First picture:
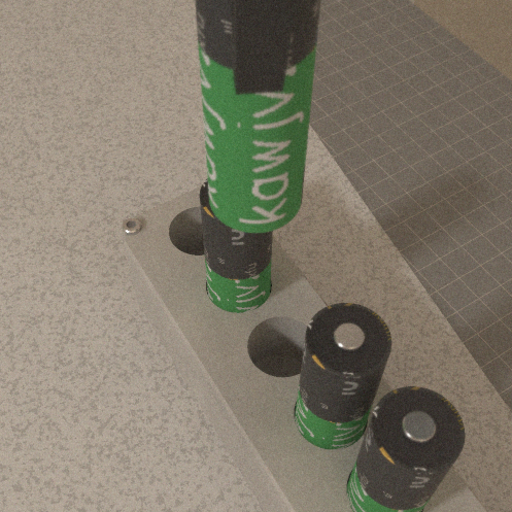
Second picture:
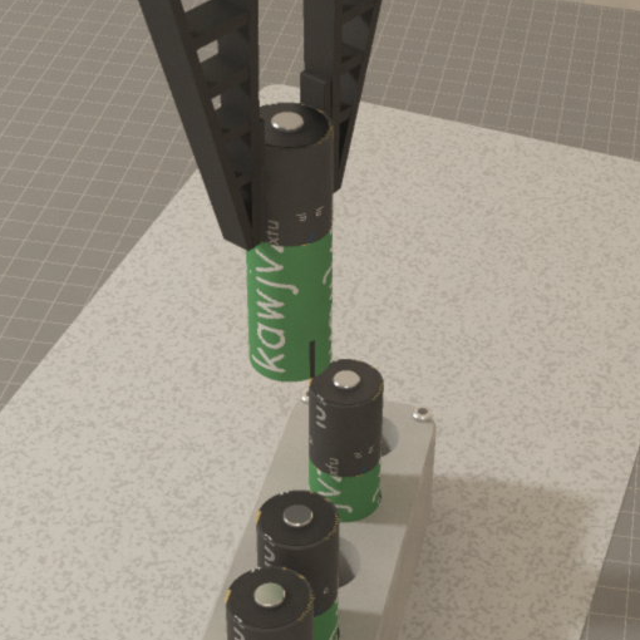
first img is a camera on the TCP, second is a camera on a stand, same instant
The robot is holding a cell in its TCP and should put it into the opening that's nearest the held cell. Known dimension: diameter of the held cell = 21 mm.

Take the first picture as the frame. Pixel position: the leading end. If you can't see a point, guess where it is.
(255, 197)
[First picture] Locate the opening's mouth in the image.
(282, 346)
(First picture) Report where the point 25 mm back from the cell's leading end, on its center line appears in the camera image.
(256, 112)
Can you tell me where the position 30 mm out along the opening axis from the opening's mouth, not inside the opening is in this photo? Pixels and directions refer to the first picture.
(286, 292)
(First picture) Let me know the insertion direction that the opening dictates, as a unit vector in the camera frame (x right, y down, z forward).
[0.00, 0.55, 0.84]
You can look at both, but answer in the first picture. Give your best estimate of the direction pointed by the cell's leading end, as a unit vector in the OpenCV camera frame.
[0.00, 0.55, 0.84]
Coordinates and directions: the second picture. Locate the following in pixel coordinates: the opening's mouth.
(322, 562)
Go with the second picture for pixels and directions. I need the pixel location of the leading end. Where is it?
(290, 356)
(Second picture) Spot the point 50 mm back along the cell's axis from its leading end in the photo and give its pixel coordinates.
(288, 196)
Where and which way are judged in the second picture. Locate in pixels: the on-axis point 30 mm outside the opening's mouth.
(323, 486)
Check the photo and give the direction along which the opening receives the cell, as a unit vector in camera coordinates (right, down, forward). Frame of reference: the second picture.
[-0.10, 0.78, 0.62]
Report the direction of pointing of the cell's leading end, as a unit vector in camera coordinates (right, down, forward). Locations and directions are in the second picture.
[-0.10, 0.78, 0.62]
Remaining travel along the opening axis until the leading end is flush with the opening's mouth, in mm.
73 mm
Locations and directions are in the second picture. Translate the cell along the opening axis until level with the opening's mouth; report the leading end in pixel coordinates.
(292, 551)
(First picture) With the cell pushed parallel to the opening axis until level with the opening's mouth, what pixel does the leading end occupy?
(253, 354)
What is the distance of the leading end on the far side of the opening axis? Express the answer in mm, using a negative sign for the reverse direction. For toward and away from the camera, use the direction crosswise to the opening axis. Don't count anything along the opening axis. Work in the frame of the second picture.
+4
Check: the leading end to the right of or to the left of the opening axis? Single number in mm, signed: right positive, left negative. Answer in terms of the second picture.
-8
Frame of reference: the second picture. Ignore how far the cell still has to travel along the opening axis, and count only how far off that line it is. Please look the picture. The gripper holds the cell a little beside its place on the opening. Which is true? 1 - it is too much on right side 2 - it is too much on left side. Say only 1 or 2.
2
